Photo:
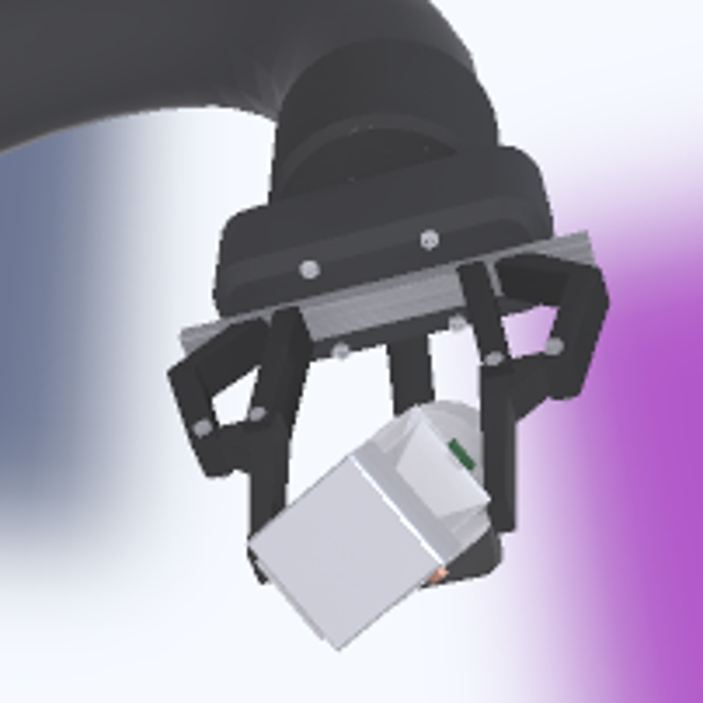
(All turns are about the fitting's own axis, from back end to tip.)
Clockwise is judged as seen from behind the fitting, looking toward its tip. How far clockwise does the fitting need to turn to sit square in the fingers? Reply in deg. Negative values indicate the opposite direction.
-28
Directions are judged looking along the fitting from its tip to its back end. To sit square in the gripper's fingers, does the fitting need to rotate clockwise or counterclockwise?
Clockwise
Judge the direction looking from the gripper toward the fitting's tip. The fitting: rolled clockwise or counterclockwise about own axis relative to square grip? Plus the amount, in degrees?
Clockwise, 28°
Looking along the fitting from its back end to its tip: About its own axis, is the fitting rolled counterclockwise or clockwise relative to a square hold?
Clockwise
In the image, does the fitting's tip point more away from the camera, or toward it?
Toward
